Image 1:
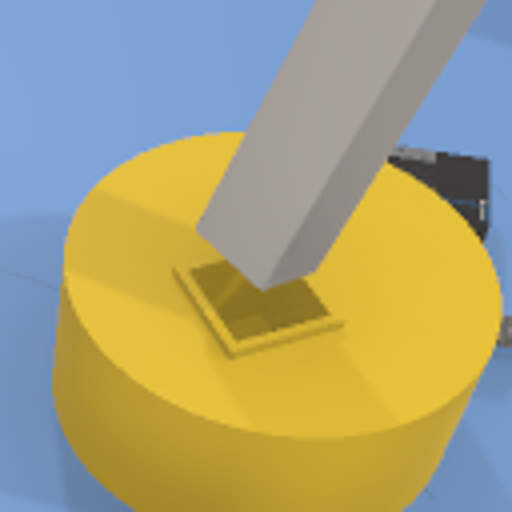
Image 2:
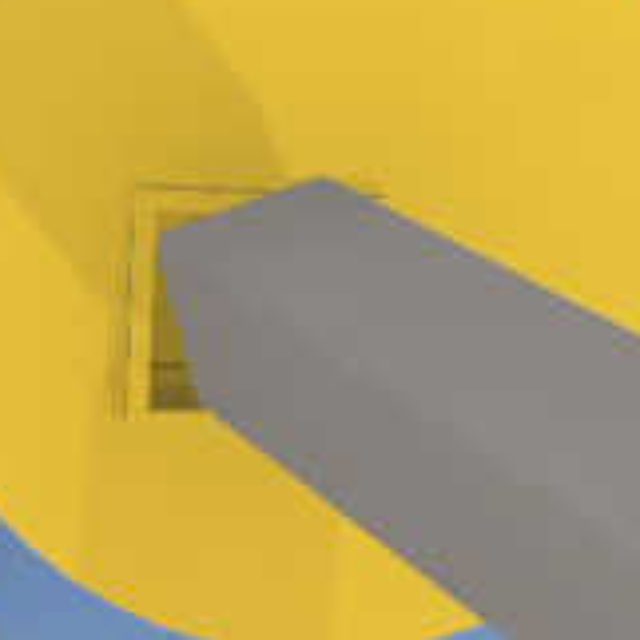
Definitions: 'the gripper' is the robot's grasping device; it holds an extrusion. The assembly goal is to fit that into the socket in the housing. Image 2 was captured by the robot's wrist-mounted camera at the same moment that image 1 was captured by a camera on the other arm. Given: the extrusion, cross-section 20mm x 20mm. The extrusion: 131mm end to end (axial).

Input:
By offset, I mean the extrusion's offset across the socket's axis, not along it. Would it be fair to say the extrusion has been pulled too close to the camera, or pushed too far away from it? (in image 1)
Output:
pushed

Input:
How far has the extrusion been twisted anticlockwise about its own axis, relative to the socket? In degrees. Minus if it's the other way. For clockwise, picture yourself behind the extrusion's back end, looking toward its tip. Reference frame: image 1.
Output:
18

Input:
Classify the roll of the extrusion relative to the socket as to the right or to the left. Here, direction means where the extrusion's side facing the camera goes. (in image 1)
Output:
right

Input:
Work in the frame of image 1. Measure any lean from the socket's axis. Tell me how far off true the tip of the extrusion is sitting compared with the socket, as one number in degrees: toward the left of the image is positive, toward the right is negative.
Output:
14°

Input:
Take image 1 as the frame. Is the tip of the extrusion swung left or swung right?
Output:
It's swung left.

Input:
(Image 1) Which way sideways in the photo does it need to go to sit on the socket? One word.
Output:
right

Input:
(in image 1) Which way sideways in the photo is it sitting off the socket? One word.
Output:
left

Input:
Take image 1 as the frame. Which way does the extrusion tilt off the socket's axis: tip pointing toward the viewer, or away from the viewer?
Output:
toward

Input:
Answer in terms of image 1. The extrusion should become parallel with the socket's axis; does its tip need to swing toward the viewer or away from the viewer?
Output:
away
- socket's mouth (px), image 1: [258, 292]
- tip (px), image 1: [256, 249]
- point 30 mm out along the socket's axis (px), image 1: [289, 174]
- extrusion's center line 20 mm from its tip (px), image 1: [304, 166]
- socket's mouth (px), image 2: [257, 314]
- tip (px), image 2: [266, 292]
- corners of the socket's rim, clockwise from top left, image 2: [155, 210], [366, 218], [354, 414], [147, 411]
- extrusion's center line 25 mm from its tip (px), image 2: [368, 356]
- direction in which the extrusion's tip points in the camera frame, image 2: [-0.56, -0.26, 0.79]
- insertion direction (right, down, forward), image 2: [-0.28, -0.25, 0.93]
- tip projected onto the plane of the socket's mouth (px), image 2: [261, 274]
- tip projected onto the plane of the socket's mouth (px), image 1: [249, 278]
